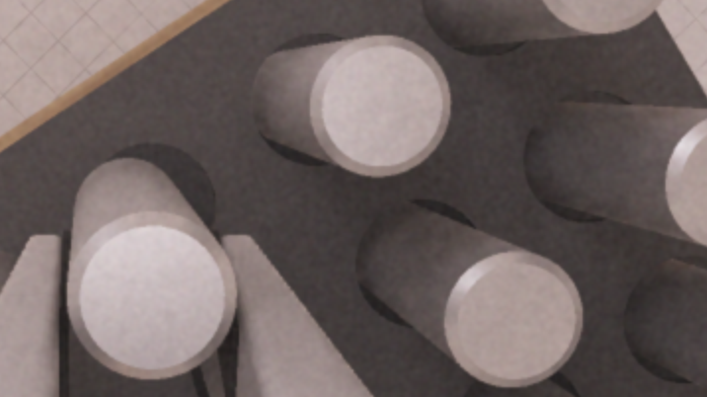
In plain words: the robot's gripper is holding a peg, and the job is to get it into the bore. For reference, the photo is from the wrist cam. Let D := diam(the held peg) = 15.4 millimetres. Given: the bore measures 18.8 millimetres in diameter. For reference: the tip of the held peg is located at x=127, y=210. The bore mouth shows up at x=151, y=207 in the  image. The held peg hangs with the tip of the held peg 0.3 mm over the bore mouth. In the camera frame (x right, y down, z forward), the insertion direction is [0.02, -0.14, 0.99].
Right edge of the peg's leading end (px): x=172, y=210
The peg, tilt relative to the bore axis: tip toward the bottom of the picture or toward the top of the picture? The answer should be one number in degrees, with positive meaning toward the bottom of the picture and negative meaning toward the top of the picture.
-0.4
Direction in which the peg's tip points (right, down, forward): [0.00, -0.15, 0.99]
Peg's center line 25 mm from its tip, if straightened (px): x=129, y=228
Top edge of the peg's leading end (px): x=127, y=166
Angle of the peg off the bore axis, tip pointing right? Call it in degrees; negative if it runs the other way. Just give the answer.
-1.0
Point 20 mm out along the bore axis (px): x=155, y=221
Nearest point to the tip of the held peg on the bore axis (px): x=151, y=208
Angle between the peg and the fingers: 16.2°
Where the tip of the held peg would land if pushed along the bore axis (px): x=127, y=210
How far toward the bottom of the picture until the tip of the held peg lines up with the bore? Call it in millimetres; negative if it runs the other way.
-0.4
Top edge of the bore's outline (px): x=151, y=142
